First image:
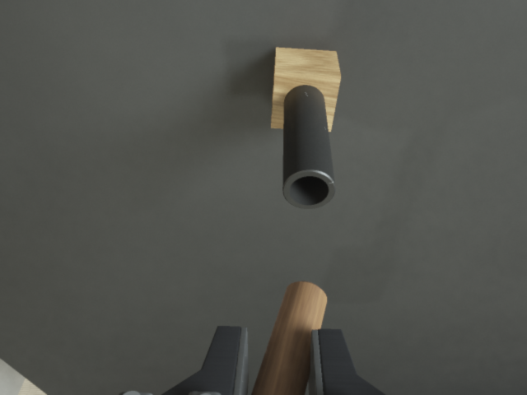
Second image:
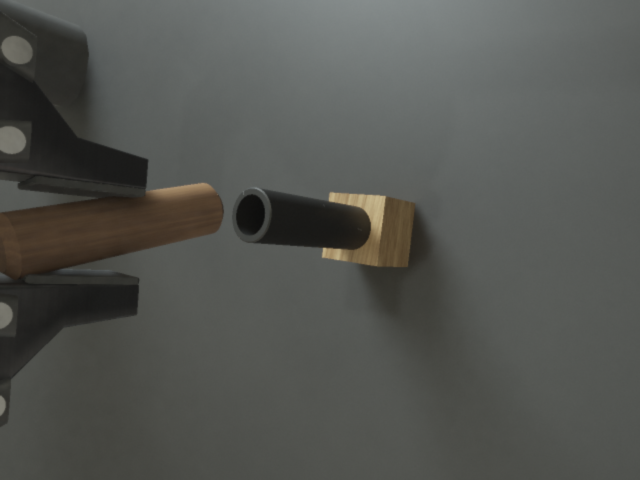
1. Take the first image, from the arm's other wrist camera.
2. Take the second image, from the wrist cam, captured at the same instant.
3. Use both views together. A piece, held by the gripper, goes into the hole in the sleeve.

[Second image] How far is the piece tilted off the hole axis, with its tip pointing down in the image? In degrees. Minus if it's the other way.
-15
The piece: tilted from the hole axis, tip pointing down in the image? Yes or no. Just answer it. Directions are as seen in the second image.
no
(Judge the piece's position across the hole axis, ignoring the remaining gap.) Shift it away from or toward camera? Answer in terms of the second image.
Away
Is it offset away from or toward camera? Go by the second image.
Toward
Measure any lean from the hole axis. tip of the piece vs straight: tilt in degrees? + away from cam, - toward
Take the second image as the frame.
-2°
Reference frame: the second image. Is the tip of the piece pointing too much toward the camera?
Yes
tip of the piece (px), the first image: (307, 291)
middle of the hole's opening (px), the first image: (309, 191)
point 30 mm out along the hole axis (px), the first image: (313, 265)
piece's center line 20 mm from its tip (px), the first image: (290, 349)
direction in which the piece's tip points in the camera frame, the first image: [0.29, -0.61, 0.73]
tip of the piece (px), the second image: (212, 207)
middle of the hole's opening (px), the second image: (250, 214)
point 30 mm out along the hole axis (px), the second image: (165, 204)
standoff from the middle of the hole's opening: 27.5 mm
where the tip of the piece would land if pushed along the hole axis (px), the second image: (287, 217)
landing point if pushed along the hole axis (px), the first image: (304, 224)
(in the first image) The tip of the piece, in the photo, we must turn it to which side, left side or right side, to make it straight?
left
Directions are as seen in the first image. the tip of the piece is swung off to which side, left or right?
right
